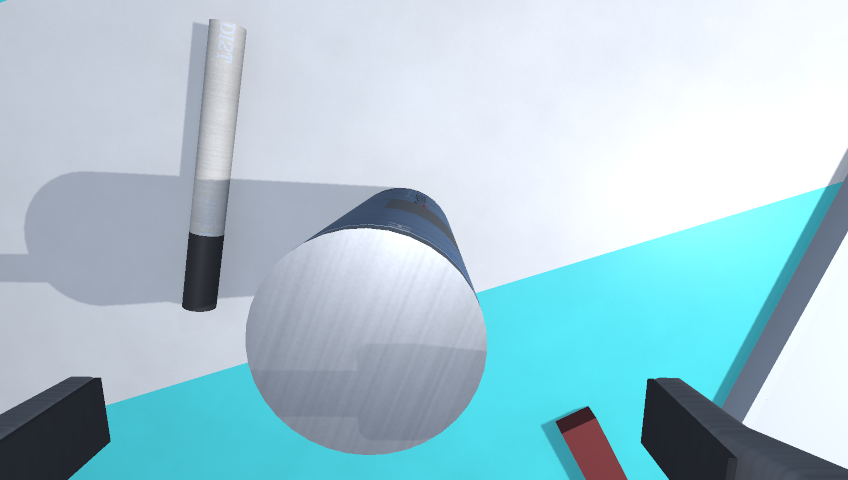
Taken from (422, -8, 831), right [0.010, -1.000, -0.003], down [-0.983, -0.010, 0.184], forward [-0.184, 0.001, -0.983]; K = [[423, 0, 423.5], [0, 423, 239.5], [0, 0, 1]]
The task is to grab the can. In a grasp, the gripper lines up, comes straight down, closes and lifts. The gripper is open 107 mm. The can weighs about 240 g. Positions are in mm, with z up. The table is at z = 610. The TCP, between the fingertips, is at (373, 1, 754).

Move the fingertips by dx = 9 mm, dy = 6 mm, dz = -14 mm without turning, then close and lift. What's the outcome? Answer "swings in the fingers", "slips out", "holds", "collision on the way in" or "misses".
holds

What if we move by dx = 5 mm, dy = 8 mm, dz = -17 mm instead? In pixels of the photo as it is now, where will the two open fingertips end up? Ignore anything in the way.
(122, 350) and (574, 351)

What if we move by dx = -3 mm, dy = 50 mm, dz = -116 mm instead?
(184, 271) and (412, 271)

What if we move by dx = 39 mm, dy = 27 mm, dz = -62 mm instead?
(148, 189) and (475, 189)

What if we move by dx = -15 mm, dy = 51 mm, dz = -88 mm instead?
(145, 317) and (405, 317)

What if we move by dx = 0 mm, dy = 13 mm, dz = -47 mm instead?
(177, 320) and (522, 321)

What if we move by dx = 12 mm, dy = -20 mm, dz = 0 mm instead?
(203, 352) and (754, 353)
